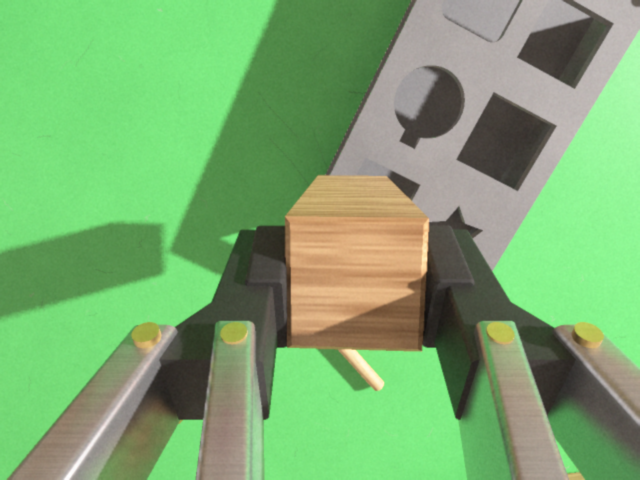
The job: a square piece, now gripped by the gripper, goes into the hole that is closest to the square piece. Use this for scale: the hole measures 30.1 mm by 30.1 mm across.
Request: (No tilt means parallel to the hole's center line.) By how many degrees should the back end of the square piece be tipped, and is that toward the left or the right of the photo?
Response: 3°, toward the right.

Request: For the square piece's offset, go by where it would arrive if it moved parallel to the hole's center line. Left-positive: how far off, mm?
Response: 14 mm

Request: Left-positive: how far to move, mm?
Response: -14 mm

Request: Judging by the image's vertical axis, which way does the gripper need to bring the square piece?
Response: Up

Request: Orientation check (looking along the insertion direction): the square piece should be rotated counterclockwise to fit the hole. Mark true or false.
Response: False

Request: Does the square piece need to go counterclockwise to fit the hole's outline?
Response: No
